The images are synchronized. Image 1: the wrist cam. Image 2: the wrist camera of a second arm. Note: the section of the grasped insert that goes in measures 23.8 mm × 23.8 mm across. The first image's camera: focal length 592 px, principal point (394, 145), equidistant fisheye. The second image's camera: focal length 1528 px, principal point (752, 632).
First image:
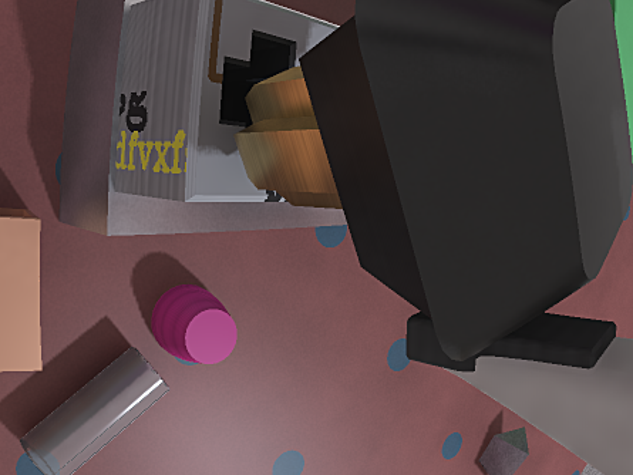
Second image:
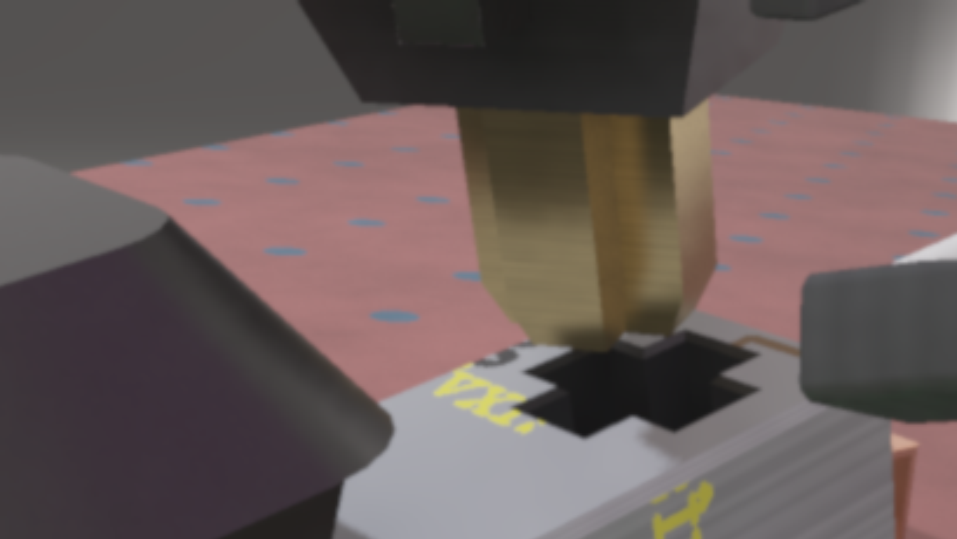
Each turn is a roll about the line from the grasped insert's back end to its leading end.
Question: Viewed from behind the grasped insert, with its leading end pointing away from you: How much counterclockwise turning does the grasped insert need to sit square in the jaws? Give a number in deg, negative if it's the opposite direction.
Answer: -22
